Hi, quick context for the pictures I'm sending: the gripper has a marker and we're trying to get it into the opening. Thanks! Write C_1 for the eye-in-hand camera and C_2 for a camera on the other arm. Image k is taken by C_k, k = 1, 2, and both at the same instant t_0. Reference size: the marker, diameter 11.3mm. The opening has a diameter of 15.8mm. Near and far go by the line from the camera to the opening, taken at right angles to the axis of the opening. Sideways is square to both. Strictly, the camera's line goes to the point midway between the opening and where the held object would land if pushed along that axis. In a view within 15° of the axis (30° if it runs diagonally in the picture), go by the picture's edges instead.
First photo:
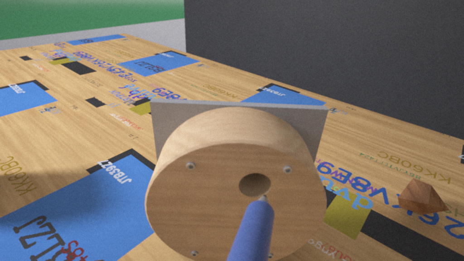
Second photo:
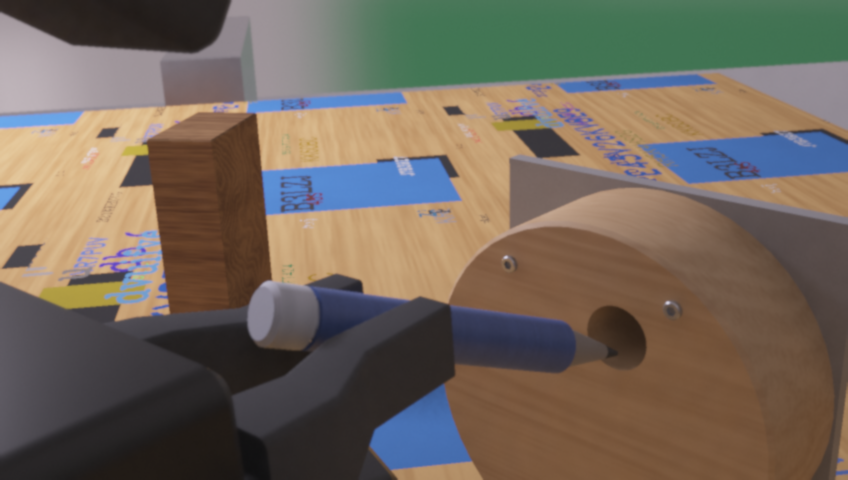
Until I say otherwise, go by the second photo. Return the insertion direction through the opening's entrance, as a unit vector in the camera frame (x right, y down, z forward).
[0.67, -0.28, 0.69]

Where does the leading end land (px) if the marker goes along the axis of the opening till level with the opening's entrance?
(631, 343)

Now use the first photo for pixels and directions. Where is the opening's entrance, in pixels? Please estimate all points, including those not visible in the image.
(255, 185)

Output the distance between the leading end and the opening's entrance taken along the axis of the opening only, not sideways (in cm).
0.6

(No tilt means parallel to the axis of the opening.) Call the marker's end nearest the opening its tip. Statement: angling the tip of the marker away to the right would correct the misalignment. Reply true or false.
false

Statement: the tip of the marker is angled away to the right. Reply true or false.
true

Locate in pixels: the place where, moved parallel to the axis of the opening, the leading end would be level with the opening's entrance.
(263, 186)

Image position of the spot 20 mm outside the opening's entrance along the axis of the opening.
(258, 219)

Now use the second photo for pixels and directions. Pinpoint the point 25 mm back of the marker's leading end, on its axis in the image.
(533, 344)

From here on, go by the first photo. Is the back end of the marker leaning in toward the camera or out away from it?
toward

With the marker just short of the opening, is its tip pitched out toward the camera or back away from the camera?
Back away from the camera

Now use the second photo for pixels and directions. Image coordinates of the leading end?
(616, 353)

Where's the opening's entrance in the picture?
(616, 338)

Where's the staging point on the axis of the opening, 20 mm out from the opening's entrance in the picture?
(565, 370)

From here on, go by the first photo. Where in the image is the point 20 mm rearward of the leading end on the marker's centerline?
(259, 215)

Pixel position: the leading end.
(264, 195)

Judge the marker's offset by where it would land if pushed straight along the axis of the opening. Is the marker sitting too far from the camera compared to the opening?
Yes

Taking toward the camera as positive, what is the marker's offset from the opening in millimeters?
-1 mm

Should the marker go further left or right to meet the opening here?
left

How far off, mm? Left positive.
-4 mm
